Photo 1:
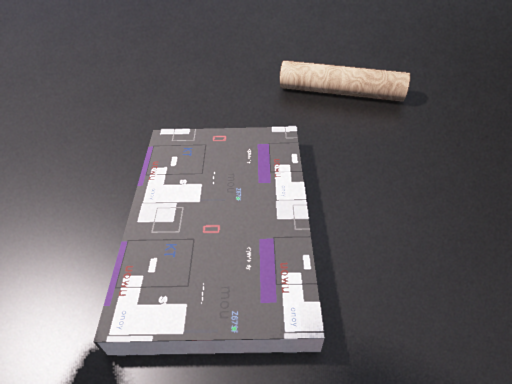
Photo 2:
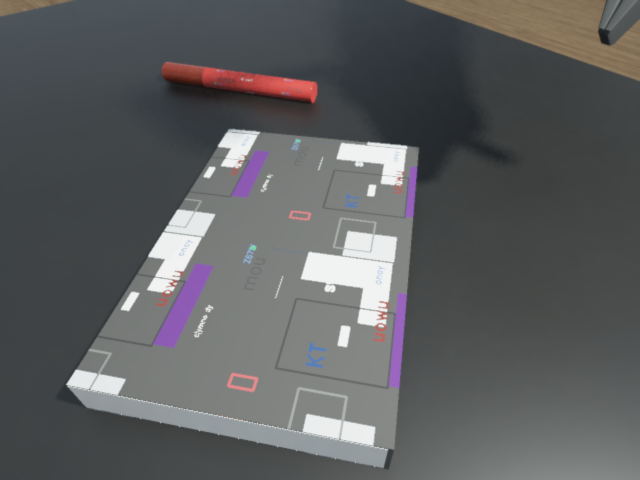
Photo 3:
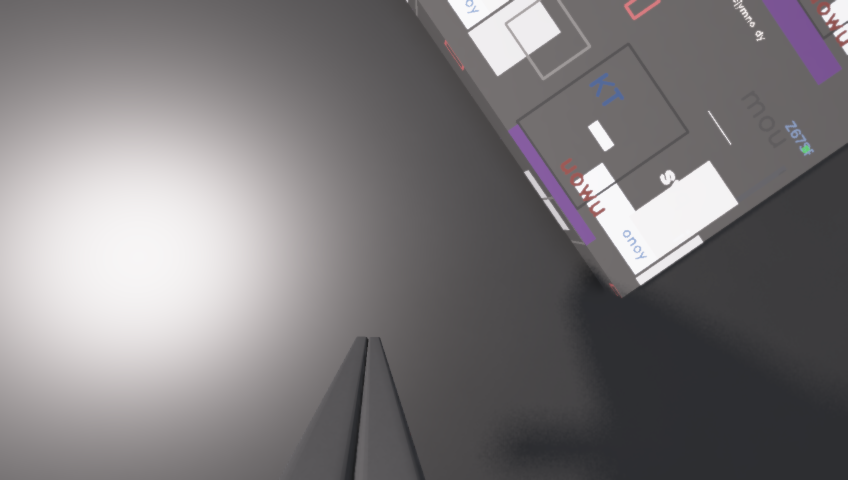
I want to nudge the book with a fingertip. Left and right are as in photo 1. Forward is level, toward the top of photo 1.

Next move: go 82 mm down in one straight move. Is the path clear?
Yes
